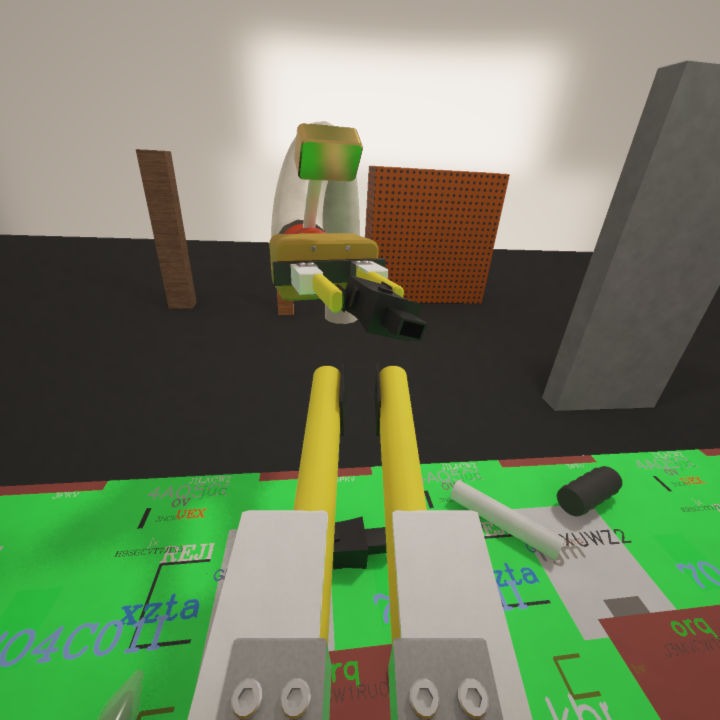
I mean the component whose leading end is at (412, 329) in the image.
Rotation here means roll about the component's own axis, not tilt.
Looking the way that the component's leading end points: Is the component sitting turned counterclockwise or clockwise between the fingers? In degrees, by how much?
Counterclockwise, 17 degrees
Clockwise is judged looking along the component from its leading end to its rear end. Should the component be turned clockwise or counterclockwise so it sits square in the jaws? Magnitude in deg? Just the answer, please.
Counterclockwise, 17 degrees
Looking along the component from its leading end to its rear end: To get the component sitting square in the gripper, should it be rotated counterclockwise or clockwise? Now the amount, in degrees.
Counterclockwise, 17 degrees
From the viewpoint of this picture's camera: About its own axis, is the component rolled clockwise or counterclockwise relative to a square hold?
Clockwise
